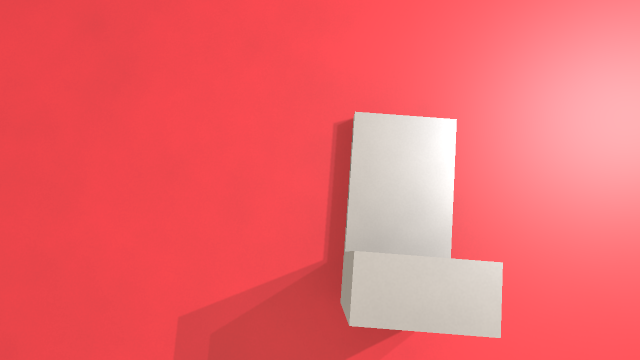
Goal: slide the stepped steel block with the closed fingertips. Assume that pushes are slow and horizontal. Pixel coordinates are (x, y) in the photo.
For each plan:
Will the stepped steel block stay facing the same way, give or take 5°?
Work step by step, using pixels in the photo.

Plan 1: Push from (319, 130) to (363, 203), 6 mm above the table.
Center of mass: (404, 253)
Looking along the push, its line passes 1 mm right of the center of mass.
The fingertip meets that side 55° from head-on, so it slides along it, and the force ends up left of the center of mass.
That turns it clockwise.
Answer: No
